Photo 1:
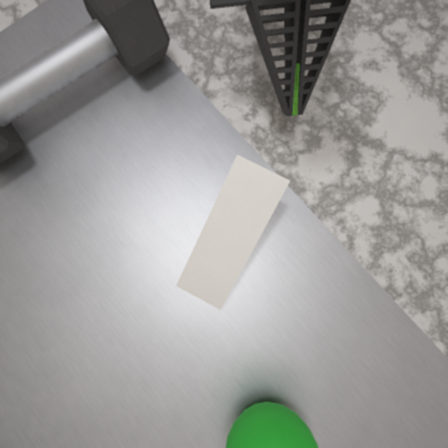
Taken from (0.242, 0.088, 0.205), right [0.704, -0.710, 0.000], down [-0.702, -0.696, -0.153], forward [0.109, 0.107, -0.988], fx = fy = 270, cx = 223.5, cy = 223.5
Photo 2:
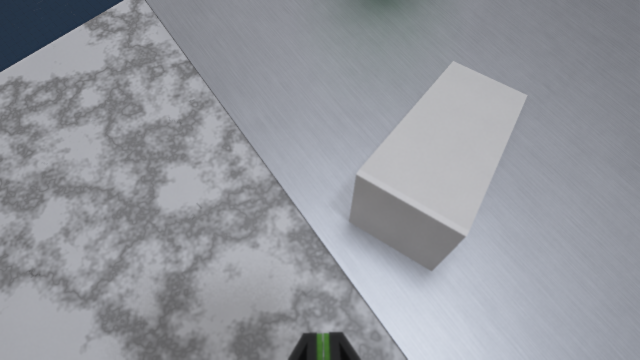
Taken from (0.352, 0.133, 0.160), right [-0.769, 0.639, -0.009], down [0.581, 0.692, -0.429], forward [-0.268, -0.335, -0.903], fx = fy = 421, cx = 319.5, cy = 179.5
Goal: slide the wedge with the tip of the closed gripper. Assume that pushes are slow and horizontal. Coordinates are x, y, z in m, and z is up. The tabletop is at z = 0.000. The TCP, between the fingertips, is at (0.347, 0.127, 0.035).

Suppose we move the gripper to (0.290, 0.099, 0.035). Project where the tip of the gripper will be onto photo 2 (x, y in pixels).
(400, 160)

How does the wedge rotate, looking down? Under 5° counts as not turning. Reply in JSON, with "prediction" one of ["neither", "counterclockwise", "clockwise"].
{"prediction": "clockwise"}
